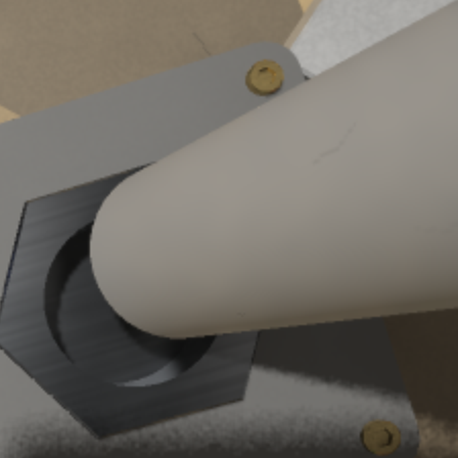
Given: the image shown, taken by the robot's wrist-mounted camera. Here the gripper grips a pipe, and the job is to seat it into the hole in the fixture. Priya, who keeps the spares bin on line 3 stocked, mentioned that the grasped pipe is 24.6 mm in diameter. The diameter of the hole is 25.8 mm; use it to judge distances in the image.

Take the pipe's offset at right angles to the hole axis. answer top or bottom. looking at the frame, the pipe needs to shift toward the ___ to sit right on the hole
bottom
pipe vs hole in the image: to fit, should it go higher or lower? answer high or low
low
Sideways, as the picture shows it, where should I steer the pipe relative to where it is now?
Further left
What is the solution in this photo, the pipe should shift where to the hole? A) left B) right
A
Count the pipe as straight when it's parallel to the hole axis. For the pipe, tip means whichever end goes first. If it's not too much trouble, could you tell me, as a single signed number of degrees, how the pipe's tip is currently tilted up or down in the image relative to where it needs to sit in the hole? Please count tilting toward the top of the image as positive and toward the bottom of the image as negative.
-2°
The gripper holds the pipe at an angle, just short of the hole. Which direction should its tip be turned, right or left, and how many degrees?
Right, 11 degrees
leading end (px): (175, 250)
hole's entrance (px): (133, 298)
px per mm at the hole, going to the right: 7.0
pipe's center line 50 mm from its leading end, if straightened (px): (307, 194)
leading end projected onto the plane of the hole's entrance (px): (165, 255)
